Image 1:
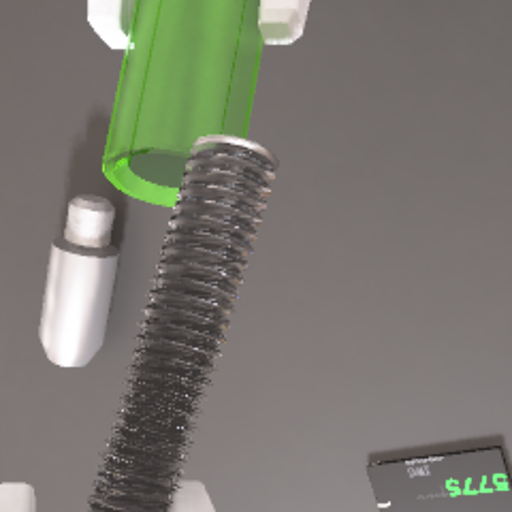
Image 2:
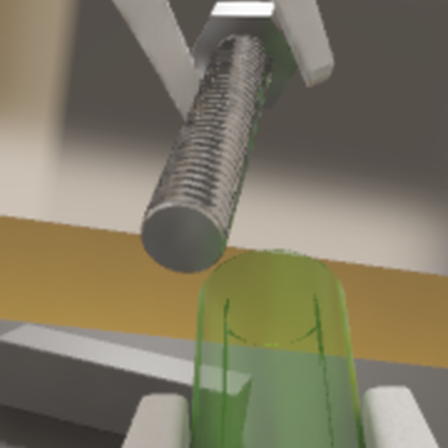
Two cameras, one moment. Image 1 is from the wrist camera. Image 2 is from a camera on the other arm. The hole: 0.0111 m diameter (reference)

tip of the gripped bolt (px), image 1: (235, 152)
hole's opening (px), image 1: (168, 180)
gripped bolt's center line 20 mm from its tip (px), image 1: (183, 328)
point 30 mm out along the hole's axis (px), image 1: (124, 412)
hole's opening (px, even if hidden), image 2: (271, 303)
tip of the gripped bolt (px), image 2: (182, 240)
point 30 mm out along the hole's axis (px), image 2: (265, 160)
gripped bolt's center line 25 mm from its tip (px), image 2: (217, 136)
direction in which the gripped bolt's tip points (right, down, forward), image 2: [-0.11, 0.58, -0.81]
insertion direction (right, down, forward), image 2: [0.02, 0.65, -0.76]
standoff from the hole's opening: 1 mm
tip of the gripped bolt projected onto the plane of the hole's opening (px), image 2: (181, 245)
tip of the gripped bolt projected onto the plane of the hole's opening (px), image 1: (237, 145)
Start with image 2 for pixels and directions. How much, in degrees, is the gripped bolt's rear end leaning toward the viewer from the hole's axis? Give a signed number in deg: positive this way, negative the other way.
-4
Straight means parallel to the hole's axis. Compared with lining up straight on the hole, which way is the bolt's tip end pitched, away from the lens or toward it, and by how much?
Toward the lens, 4°
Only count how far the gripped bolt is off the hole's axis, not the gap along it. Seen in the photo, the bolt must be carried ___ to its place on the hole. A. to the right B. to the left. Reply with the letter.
A
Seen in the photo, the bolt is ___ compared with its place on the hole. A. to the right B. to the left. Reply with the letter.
B
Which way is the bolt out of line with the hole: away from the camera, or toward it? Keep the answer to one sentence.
It is out of line toward the camera.
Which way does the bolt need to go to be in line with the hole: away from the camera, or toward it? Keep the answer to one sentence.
It needs to go away from the camera.
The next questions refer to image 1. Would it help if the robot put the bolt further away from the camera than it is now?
Yes
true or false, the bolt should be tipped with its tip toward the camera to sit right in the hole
false
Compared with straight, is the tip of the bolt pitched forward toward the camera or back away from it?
The tip is pitched forward toward the camera.
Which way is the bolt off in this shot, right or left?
It's off to the right.
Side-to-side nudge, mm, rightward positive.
-7 mm
